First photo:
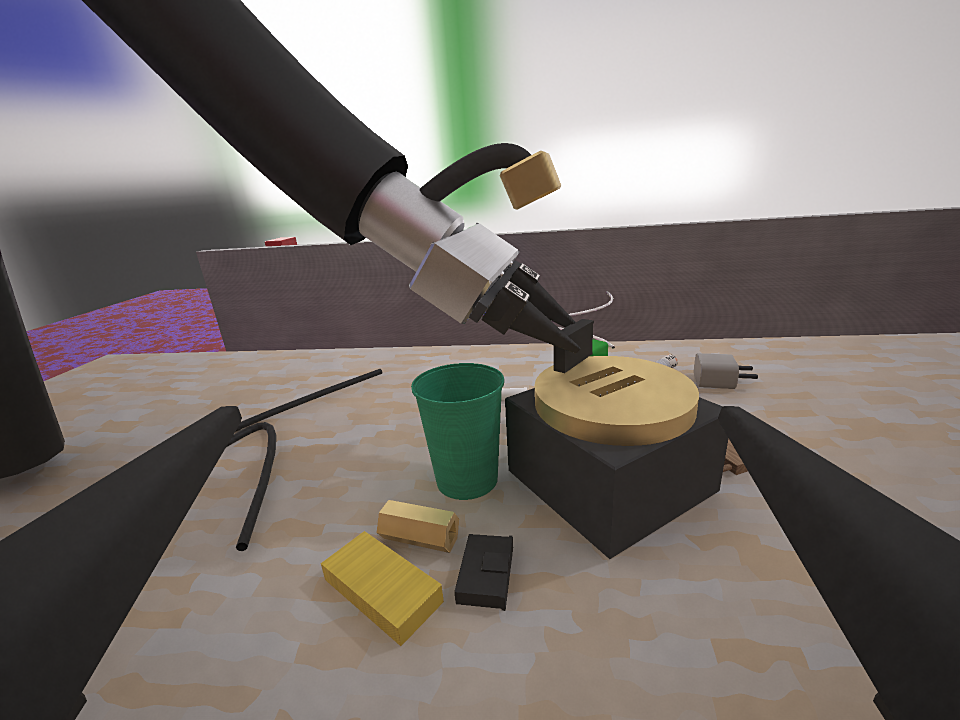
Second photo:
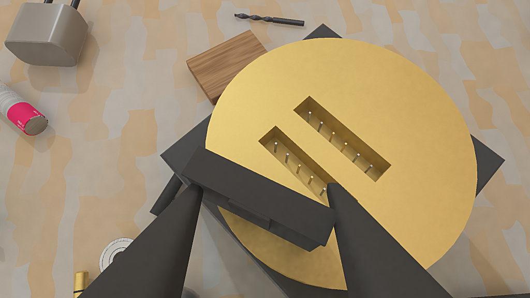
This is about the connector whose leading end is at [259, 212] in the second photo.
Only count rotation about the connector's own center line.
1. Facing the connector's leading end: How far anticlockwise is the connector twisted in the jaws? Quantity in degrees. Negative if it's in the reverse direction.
26
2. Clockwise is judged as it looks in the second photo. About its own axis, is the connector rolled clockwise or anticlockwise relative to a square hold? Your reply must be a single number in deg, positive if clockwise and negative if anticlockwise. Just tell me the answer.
26
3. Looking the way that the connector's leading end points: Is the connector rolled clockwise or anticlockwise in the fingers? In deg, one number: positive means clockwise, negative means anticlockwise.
26
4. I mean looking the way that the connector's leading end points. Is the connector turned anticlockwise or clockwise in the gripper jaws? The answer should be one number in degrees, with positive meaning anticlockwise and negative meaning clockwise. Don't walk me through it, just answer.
-26
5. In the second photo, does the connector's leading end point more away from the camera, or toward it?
away
